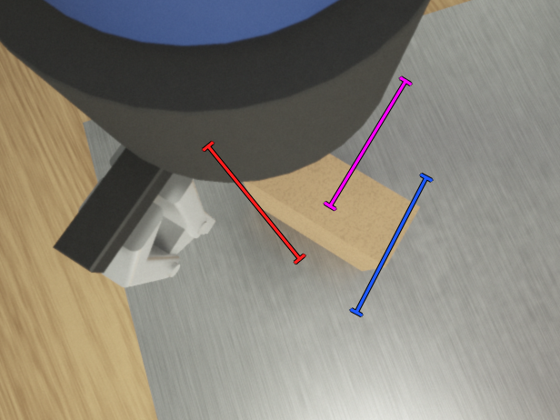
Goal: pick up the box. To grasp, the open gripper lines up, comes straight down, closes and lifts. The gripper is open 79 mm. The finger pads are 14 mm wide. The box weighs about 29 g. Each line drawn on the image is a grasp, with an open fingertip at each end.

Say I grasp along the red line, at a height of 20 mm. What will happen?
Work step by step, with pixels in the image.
Open fingertips: (208, 146) and (299, 258)
Way in: clear.
The fingers overlap it by 31 mm from their tips.
They meet a corner or a slope.
That's too steep for friction to hold.
Answer: It slips out as the fingers close.
